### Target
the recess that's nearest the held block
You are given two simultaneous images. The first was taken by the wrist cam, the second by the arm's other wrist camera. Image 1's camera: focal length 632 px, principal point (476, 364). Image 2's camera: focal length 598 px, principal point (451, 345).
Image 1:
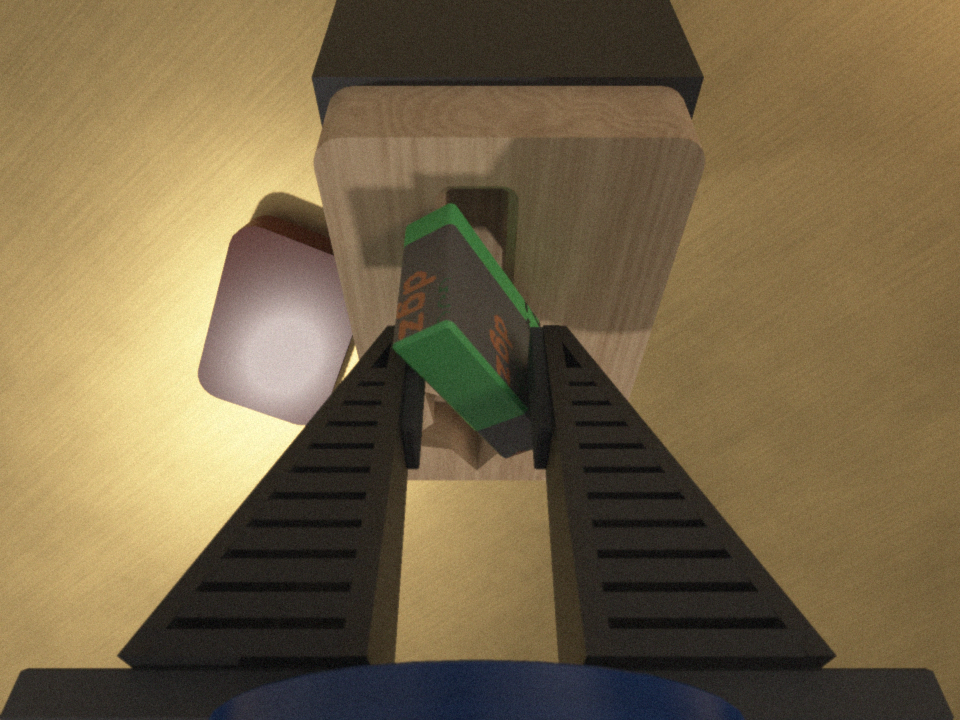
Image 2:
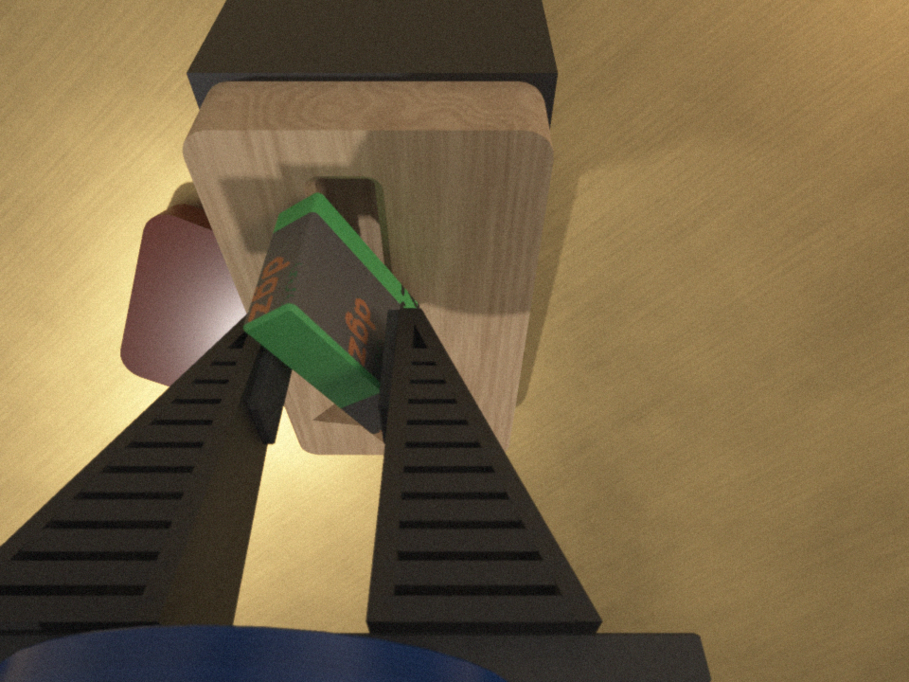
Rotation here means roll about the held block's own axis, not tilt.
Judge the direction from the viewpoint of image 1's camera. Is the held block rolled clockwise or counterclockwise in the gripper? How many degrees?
counterclockwise, 31°
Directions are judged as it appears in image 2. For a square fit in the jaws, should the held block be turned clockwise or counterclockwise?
clockwise
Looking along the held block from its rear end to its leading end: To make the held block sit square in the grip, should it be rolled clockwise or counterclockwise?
clockwise
